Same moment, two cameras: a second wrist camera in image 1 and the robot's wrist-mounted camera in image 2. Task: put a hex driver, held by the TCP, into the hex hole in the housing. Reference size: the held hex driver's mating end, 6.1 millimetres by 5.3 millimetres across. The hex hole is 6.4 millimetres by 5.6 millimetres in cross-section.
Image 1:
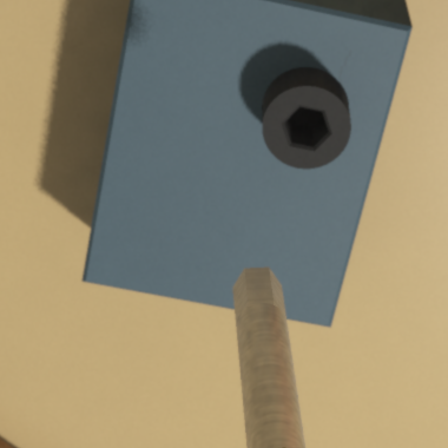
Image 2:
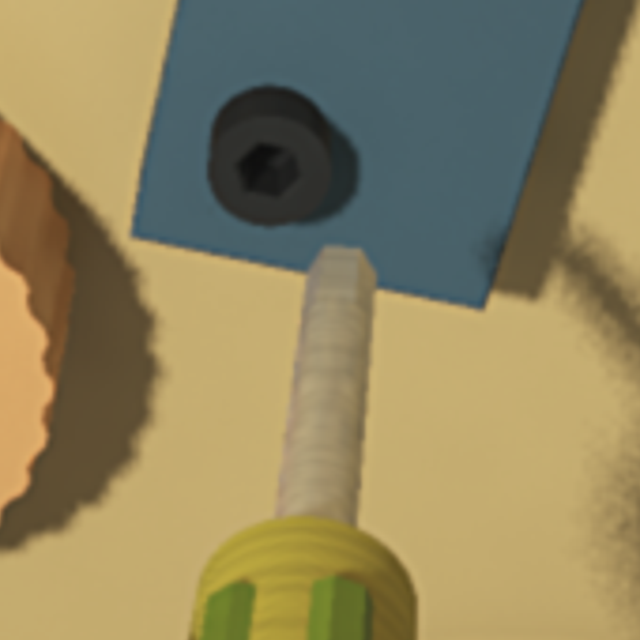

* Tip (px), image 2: (341, 272)
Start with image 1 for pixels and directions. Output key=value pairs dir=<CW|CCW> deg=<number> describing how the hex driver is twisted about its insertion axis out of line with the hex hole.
dir=CCW deg=13
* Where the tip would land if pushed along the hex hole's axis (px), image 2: (338, 110)
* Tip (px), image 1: (257, 285)
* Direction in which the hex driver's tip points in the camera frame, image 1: [-0.10, -0.51, 0.85]
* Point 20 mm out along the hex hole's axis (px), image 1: (310, 188)
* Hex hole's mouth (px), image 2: (269, 172)
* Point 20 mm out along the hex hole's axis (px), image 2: (265, 269)
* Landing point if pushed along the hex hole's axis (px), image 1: (258, 174)
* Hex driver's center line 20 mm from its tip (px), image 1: (266, 369)
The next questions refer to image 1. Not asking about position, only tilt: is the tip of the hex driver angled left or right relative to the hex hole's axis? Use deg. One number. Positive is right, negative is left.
-4
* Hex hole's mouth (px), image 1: (306, 128)
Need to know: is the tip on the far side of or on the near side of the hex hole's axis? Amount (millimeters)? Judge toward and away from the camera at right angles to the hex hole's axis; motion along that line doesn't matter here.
6.9 mm to the far side
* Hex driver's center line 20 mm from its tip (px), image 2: (328, 396)
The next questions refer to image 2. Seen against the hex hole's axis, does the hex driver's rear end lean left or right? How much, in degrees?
4 deg left
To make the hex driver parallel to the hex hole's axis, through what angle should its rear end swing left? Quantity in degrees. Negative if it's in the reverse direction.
-4
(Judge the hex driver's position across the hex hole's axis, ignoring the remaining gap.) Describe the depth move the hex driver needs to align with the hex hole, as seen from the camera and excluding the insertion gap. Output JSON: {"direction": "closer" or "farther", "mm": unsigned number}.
{"direction": "farther", "mm": 7.0}
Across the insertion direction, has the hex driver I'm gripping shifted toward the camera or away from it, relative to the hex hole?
It has shifted toward the camera.
